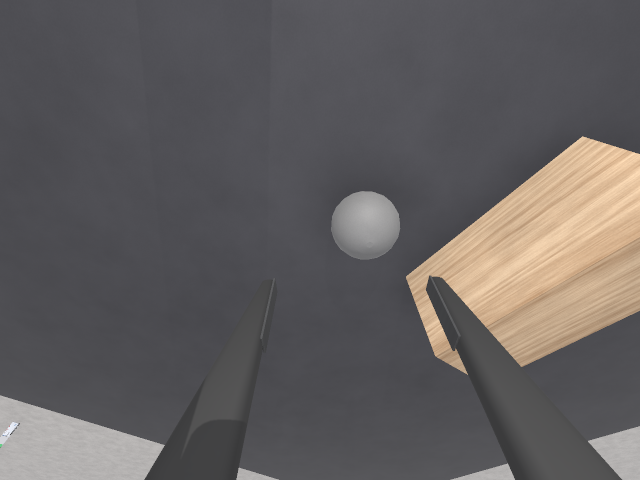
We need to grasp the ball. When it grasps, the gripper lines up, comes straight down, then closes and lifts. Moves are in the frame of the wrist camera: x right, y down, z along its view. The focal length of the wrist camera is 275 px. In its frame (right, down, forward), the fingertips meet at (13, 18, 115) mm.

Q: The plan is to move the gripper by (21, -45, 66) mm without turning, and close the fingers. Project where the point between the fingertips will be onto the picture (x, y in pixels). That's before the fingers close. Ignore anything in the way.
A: (371, 199)

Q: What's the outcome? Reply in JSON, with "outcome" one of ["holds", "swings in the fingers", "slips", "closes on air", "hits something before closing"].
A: {"outcome": "slips"}
